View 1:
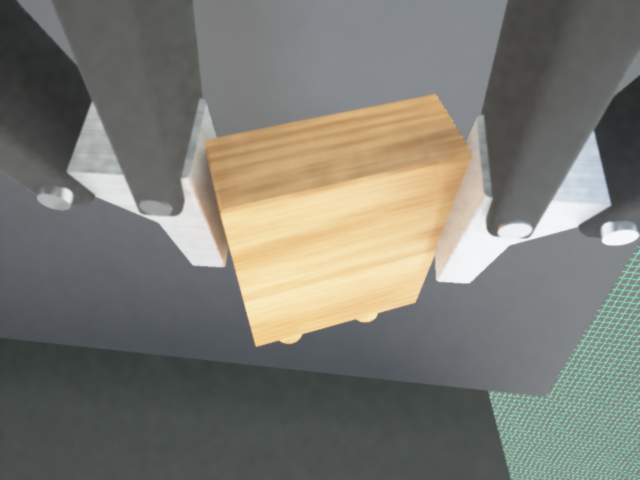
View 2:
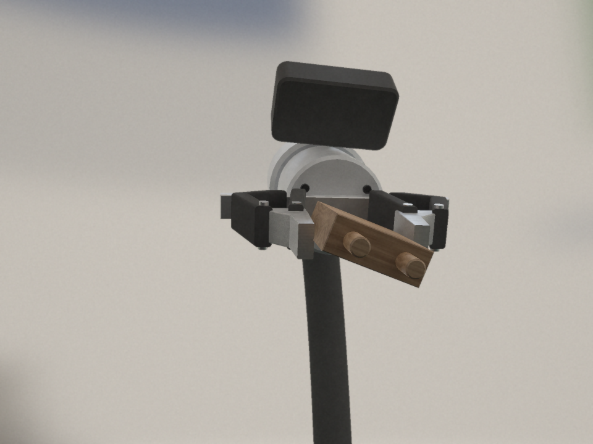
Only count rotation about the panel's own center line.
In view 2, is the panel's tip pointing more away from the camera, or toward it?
Toward
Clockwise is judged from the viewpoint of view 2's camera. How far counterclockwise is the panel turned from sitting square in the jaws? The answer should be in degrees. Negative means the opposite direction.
-21
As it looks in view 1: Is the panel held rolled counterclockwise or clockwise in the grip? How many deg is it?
21 degrees counterclockwise
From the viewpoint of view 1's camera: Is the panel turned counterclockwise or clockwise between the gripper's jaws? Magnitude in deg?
21 degrees counterclockwise
